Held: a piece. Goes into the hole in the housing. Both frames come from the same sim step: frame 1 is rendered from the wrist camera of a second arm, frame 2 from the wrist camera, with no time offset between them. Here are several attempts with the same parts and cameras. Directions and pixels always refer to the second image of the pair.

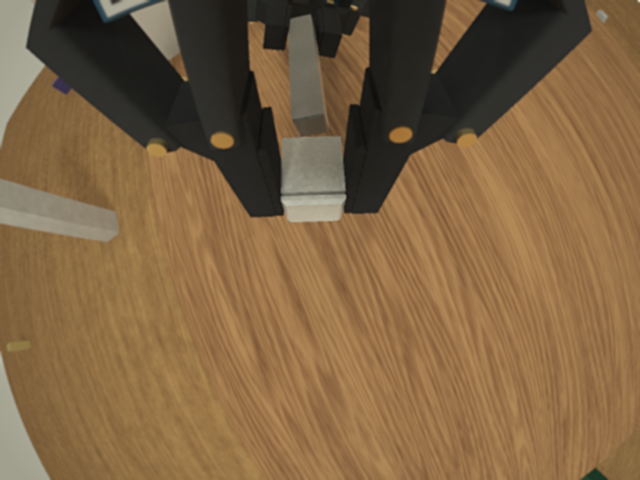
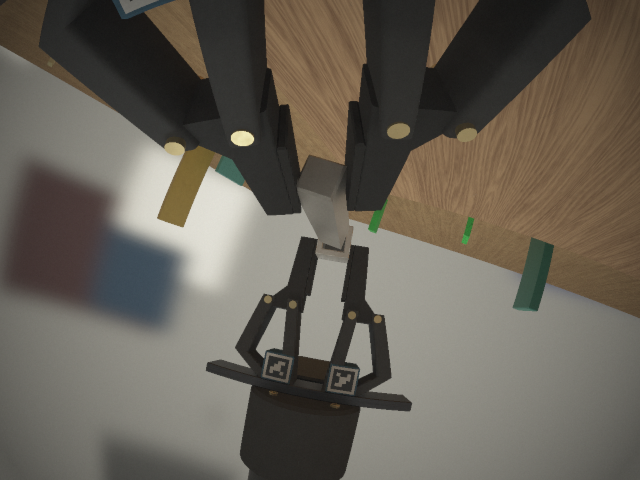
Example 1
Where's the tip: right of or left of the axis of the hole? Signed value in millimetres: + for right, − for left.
0.0

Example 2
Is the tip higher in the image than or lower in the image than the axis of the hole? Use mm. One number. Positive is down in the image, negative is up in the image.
0.1

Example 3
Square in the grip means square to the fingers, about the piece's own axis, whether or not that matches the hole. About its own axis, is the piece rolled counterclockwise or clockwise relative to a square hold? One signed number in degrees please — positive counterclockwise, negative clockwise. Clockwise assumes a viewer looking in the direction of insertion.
-24.2

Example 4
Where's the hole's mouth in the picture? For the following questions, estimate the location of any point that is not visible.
(334, 239)

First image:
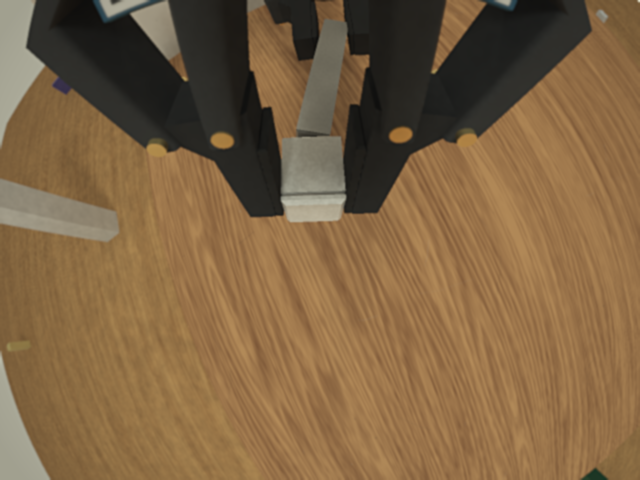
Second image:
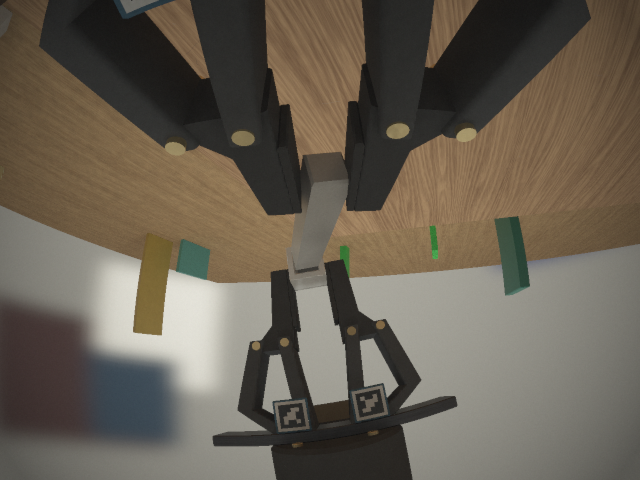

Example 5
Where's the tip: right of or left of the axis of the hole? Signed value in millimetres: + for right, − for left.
0.0

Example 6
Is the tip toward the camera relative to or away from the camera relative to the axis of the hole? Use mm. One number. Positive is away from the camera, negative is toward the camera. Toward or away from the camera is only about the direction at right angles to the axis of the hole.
0.0

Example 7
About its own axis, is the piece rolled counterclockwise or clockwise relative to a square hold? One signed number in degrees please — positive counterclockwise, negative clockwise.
11.9

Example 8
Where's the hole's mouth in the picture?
(305, 260)

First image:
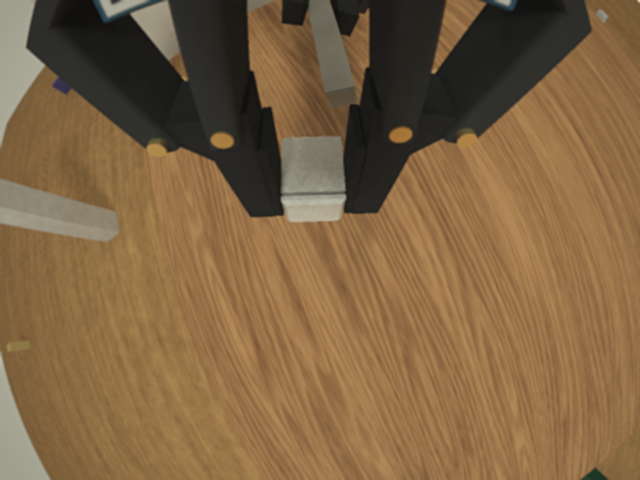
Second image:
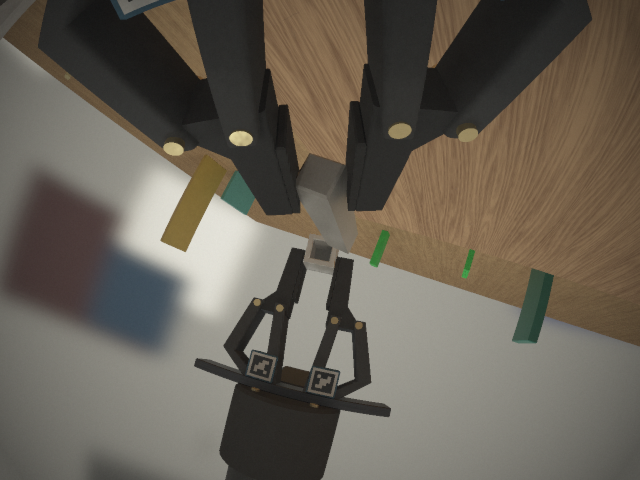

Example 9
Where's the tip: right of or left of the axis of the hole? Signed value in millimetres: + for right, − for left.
12.9

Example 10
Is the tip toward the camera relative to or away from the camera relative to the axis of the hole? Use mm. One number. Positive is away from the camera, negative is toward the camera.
-3.1

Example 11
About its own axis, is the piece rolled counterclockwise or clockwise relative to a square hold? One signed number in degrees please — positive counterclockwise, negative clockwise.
-28.7

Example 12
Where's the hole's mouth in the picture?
(321, 250)

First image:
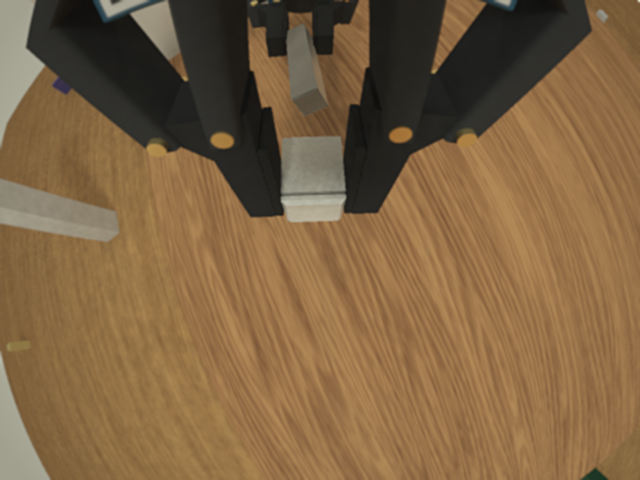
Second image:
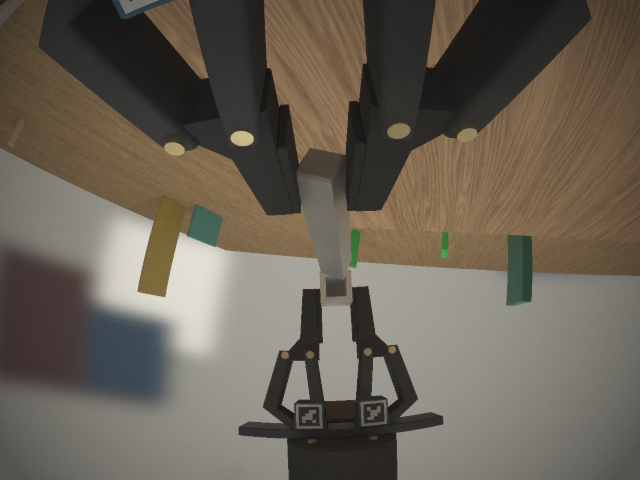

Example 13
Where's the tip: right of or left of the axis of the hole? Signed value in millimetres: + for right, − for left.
-0.2

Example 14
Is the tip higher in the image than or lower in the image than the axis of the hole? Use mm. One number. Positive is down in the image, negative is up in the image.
-4.9

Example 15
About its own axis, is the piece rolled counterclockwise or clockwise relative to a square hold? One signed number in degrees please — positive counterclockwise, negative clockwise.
-24.5

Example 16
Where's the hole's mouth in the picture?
(336, 286)

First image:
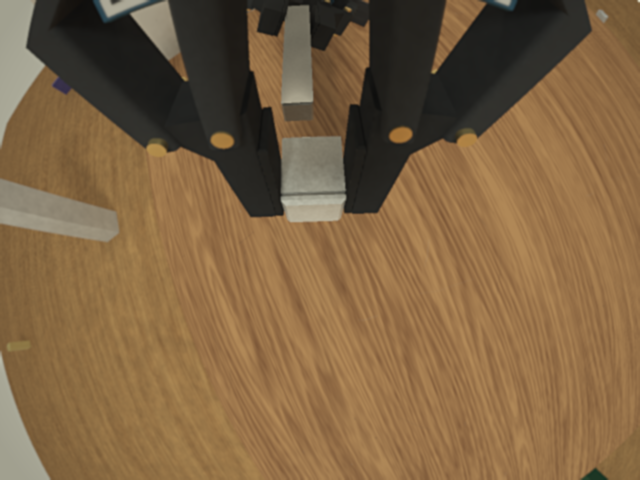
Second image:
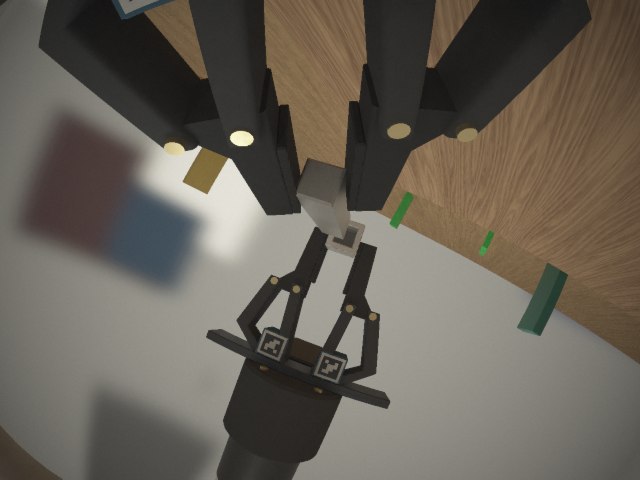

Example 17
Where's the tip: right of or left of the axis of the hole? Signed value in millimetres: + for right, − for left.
-4.7

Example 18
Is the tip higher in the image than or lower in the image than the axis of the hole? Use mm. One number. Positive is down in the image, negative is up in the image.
-1.7

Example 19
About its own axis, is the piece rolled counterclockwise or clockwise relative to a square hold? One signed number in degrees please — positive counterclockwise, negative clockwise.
-22.4

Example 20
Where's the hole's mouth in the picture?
(345, 234)

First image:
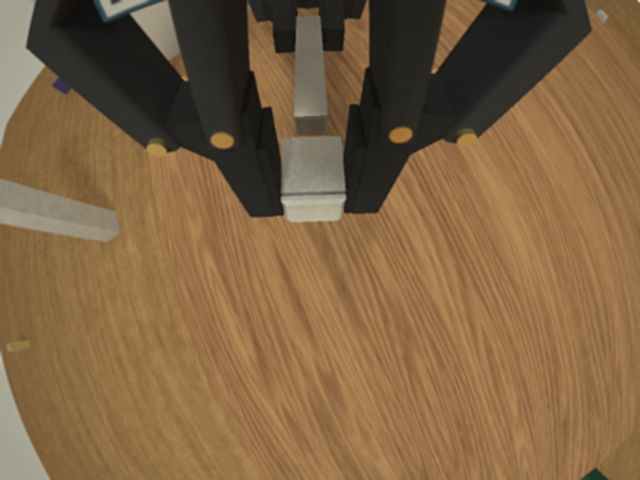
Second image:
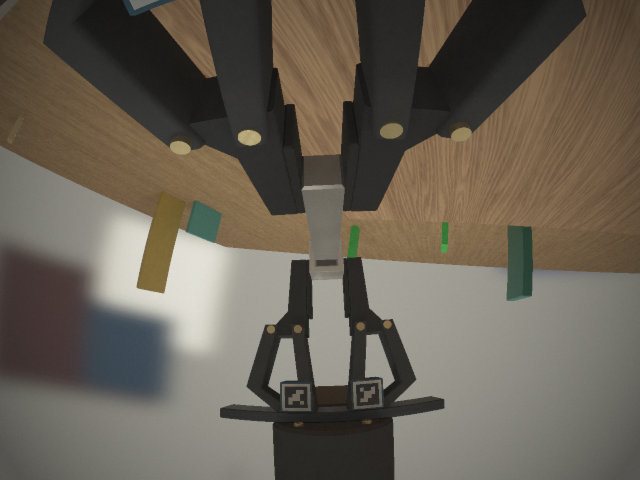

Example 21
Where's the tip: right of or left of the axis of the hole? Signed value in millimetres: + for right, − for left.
0.0

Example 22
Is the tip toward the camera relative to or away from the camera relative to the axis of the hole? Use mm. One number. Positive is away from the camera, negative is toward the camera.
0.0

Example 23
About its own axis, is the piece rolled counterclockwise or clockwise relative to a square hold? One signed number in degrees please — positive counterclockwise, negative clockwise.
0.0

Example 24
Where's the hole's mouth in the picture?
(326, 255)
